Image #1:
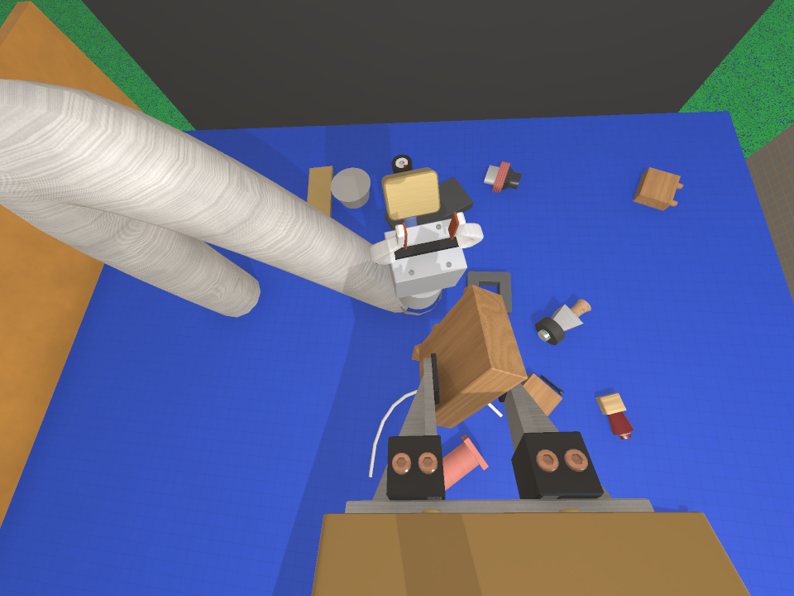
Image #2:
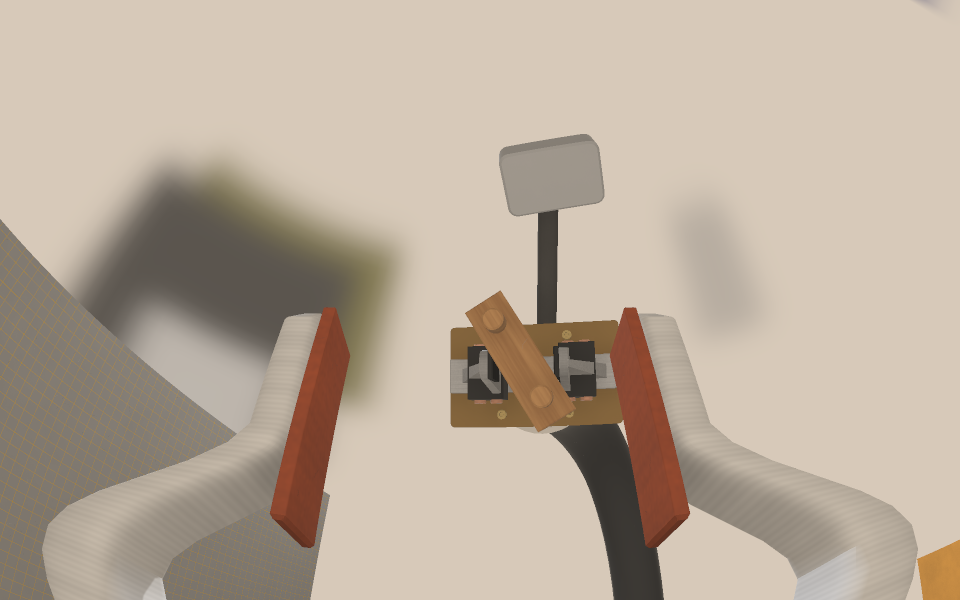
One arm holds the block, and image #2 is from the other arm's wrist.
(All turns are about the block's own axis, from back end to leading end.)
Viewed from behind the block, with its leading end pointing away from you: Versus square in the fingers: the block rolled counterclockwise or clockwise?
Clockwise
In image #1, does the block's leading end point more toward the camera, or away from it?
Away
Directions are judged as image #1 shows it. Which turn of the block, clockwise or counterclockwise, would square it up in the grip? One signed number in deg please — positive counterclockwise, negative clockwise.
31
